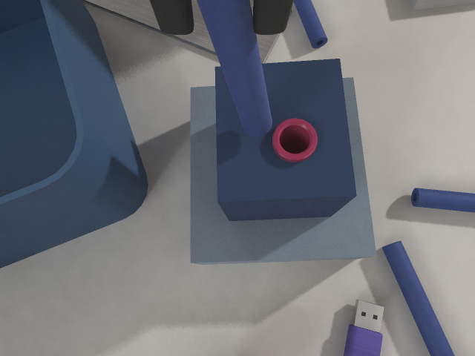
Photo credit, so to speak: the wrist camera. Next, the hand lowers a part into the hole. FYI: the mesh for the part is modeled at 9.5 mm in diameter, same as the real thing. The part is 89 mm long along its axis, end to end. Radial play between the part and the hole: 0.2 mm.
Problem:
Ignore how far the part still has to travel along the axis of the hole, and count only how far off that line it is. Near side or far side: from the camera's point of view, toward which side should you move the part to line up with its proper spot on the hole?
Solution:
Near side
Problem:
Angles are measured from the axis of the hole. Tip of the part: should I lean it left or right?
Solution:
Left.
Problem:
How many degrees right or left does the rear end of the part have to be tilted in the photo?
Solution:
7° right.
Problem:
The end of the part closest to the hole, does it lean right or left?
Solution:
It leans right.
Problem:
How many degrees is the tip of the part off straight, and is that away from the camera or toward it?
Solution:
3°, toward the camera
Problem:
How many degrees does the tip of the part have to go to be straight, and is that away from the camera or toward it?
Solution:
3°, away from the camera
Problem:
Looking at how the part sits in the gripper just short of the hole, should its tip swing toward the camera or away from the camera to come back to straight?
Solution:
Its tip should swing 3° away from the camera.
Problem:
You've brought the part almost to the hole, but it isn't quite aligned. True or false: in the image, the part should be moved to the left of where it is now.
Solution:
False
